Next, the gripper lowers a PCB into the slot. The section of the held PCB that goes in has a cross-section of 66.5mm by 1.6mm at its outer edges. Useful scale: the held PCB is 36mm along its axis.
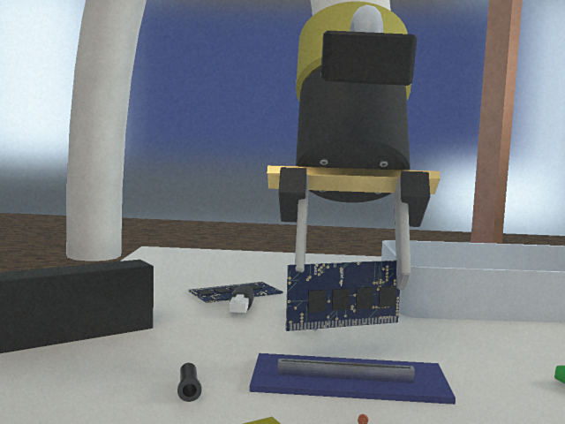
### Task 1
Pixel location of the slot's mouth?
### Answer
[345, 364]
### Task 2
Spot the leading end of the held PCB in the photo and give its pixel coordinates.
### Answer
[343, 326]
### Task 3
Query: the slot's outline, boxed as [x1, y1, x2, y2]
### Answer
[283, 359, 409, 368]
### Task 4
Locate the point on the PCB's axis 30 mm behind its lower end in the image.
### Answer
[345, 273]
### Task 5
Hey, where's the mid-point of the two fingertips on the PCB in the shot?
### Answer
[351, 280]
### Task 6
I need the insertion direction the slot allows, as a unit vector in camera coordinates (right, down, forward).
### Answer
[-0.03, 0.99, 0.13]
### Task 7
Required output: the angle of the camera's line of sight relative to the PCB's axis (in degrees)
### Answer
72 degrees
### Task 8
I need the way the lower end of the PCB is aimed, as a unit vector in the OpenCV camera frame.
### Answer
[-0.03, 0.99, 0.14]
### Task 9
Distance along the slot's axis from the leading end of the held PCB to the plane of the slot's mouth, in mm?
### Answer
13 mm
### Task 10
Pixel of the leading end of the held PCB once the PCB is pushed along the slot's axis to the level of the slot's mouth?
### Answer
[342, 349]
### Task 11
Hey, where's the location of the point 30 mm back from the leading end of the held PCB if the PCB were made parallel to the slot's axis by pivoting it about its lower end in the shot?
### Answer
[346, 273]
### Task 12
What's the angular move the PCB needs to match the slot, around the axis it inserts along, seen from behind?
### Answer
21 degrees clockwise
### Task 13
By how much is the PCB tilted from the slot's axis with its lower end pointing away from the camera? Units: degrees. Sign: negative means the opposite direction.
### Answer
0
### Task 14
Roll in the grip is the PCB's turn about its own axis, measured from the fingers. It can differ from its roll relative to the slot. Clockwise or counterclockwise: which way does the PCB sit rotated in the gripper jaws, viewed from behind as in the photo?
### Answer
Counterclockwise
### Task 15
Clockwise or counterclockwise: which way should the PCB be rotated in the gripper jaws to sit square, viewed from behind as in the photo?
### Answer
Clockwise
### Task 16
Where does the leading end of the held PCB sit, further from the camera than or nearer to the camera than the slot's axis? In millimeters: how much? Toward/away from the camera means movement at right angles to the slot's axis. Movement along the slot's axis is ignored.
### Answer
further, 21 mm
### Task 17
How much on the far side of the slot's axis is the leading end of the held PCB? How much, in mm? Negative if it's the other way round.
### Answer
21
